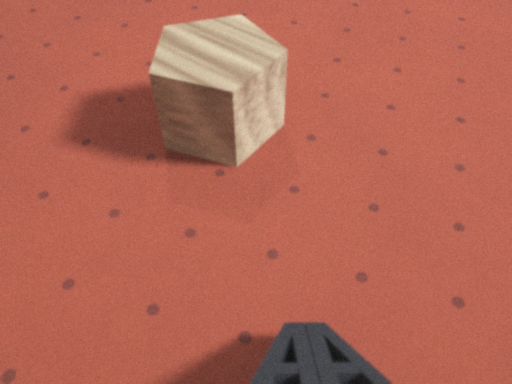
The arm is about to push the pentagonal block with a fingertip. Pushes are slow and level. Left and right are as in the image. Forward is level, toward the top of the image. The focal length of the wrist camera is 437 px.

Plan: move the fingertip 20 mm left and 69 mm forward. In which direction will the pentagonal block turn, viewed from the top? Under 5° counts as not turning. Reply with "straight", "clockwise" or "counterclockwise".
straight

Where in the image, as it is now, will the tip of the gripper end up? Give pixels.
[226, 129]

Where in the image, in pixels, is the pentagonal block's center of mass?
[218, 89]
